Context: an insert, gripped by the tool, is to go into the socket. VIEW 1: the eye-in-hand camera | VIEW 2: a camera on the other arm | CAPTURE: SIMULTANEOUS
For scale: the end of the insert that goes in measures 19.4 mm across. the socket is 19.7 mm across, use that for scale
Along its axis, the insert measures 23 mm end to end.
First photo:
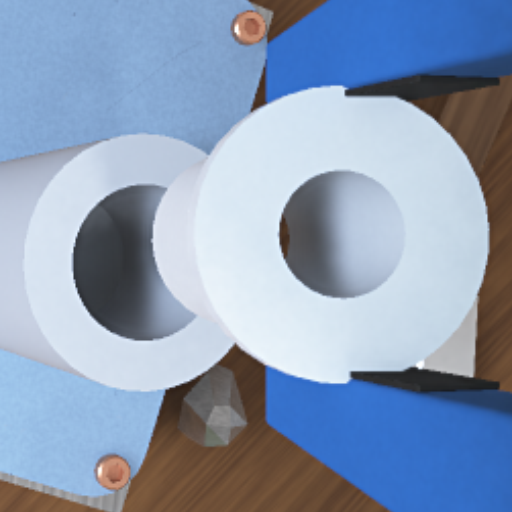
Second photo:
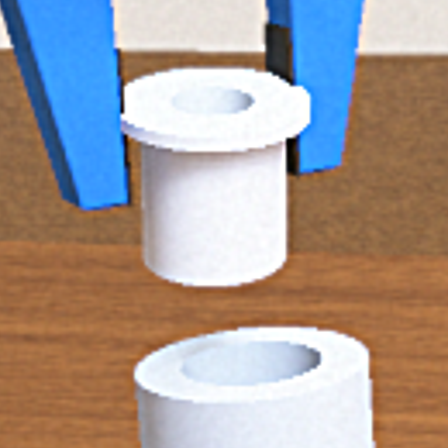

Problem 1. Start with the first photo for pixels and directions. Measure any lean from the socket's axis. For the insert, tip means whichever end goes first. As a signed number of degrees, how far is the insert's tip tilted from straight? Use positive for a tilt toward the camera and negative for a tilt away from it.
-10°
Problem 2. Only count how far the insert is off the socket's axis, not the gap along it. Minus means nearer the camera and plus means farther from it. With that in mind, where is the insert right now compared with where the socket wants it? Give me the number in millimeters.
+3 mm
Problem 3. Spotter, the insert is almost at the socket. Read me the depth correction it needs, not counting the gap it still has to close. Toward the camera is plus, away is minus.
+3 mm
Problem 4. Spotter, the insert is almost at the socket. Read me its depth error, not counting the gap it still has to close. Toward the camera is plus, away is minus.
-3 mm
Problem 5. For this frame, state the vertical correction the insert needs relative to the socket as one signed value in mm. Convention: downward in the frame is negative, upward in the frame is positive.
-3 mm
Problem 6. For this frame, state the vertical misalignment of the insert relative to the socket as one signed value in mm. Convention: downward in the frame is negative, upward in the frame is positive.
+3 mm
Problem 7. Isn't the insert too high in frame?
Yes
